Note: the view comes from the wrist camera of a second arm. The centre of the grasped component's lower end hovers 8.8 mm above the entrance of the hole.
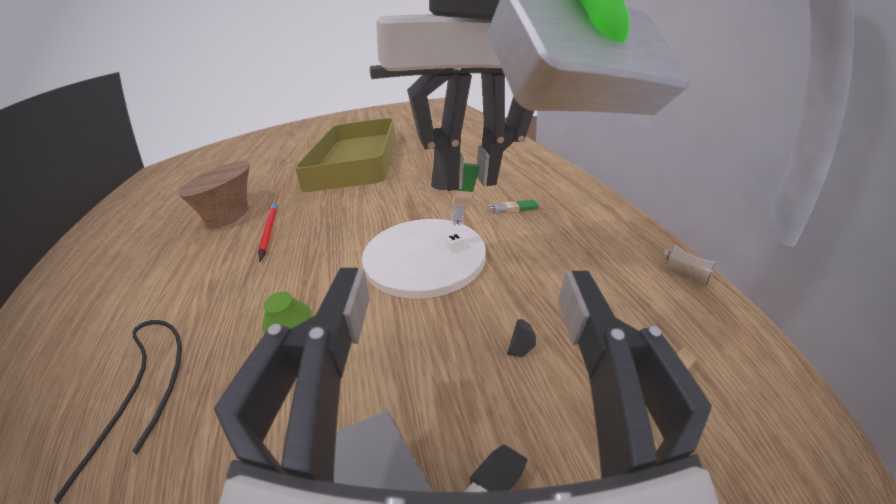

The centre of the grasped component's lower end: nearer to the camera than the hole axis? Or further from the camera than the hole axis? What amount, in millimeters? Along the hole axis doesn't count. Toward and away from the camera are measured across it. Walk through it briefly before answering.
Tip at (455, 223), hole at (454, 237)
Gap along the axis ≈ 8.8 mm
Pushed straight in, it lands at (456, 233)
Its miss has a component of 3.6 px further from the camera
Scale that way ≈ 0.69 px/mm
Offset = 3.6 / 0.69 = 5.2 mm
Answer: 5.2 mm further
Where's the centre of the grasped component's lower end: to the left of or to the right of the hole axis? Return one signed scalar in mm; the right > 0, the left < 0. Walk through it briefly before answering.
Tip at (455, 223), hole at (454, 237)
Gap along the axis ≈ 8.8 mm
Pushed straight in, it lands at (456, 233)
Its miss has a component of 1.9 px to the right
Scale that way ≈ 1.3 px/mm
Offset = 1.9 / 1.3 = 1.5 mm
Answer: 1.5
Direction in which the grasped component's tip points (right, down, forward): [-0.21, 0.82, 0.53]
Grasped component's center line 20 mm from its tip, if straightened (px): (454, 200)
